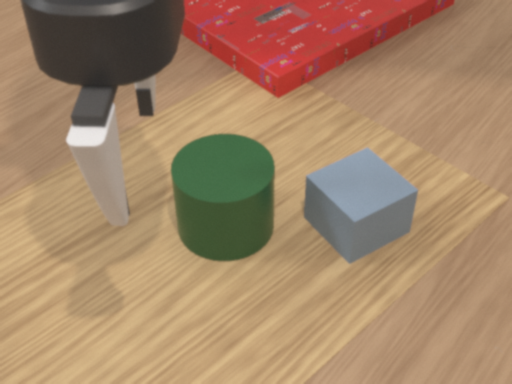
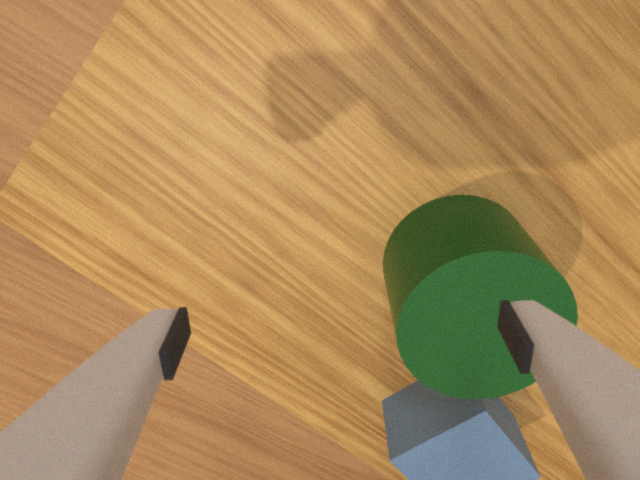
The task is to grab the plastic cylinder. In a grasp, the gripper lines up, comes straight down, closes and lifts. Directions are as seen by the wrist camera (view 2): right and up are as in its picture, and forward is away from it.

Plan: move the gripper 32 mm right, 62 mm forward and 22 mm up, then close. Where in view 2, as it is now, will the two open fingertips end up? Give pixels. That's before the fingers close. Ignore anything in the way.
(321, 231) and (527, 225)

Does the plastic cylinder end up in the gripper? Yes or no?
No

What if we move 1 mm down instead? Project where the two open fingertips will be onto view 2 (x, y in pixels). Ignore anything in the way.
(188, 324) and (496, 317)
